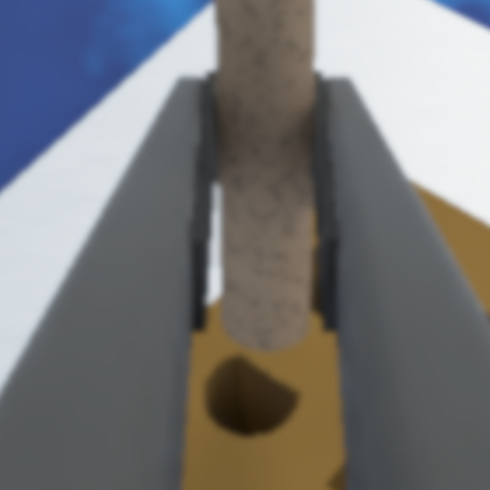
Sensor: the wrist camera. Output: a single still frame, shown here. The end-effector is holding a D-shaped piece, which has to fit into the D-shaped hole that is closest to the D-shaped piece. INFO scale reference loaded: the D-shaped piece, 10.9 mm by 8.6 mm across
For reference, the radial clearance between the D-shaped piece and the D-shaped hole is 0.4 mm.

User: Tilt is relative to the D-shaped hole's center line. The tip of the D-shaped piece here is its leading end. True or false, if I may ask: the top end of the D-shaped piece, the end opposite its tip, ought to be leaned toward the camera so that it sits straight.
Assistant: True

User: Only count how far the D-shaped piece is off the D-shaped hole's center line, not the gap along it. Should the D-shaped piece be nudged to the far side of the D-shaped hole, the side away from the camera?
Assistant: No

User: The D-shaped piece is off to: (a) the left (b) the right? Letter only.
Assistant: b

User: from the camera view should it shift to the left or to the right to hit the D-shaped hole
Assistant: to the left

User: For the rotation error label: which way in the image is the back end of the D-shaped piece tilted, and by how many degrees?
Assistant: Right, 3°

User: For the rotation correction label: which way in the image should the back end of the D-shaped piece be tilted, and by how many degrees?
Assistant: Left, 3°

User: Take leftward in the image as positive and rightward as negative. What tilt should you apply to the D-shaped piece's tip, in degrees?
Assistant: -3°

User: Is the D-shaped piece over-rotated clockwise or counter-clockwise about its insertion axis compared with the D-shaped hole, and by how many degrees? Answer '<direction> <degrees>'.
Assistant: clockwise 21

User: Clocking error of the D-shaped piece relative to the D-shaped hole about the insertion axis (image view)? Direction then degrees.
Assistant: CW 21 deg

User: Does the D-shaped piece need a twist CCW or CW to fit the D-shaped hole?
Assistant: It needs a 21° twist CCW.
